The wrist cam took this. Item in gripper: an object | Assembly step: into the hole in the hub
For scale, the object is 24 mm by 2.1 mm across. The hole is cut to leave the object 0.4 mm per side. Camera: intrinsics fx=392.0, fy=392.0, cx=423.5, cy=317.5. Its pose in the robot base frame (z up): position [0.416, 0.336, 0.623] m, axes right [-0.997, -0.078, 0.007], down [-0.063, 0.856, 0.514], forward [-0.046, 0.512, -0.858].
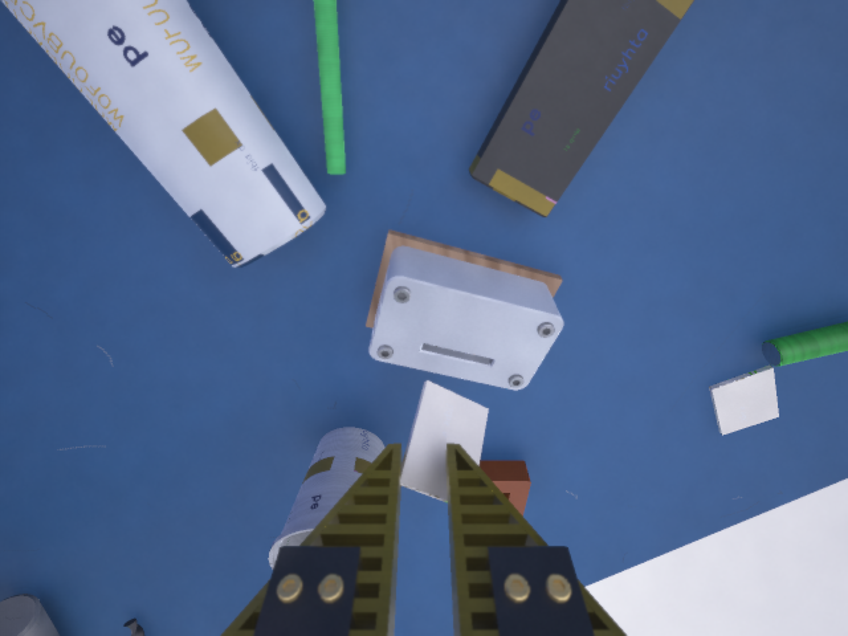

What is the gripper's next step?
Swing the object's back end 16 degrees right and 19 degrees to the near side, pivoting on its leading end. Roll it 15 degrees counterclockwise, as seen from its back end. Shift the object 1.1 mm right and 8.6 mm to the near side. Then push it straight in.
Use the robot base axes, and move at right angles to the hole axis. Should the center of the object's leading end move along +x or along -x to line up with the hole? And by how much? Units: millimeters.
+x, 0.4 mm
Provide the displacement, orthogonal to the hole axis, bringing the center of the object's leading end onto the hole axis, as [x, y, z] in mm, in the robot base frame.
[0.4, -8.6, 0.7]
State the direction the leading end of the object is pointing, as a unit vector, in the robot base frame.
[-0.22, -0.43, -0.87]
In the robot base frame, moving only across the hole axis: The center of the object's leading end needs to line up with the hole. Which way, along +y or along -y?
-y
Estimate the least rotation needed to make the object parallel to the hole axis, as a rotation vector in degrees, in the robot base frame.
[21, -12, 1]
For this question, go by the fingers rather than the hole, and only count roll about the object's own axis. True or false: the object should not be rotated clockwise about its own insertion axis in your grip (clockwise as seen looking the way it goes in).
True
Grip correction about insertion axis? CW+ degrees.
-28°
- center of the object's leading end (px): [457, 395]
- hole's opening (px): [457, 355]
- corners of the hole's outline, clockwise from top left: [423, 344], [493, 360], [490, 366], [421, 350]
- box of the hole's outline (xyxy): [421, 344, 493, 366]
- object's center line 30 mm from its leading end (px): [436, 490]
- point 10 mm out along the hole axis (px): [459, 376]
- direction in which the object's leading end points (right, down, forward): [0.25, -0.80, 0.54]
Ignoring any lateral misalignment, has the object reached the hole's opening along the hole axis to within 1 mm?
no
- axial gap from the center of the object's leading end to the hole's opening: 9.9 mm
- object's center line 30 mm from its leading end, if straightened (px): [463, 478]
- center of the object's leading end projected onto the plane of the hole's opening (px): [455, 374]
